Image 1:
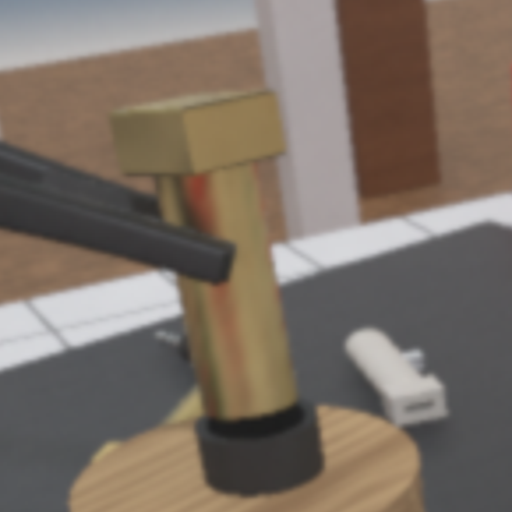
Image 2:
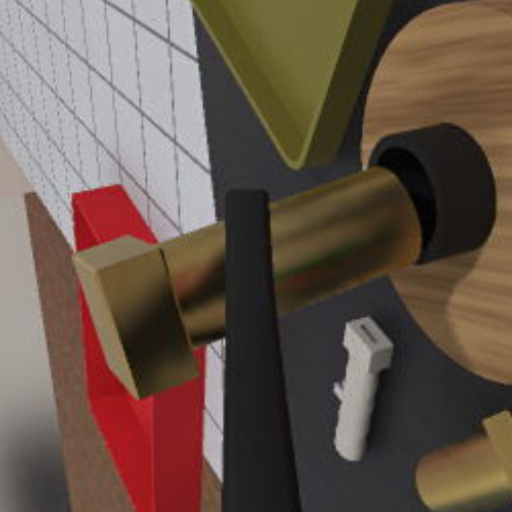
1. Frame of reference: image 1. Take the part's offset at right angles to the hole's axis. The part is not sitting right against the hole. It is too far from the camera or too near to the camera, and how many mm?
Too far from the camera, by 2.7 mm.

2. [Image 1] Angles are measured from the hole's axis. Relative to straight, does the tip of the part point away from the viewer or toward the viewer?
toward

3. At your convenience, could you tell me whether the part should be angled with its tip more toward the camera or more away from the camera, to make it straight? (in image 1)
Away
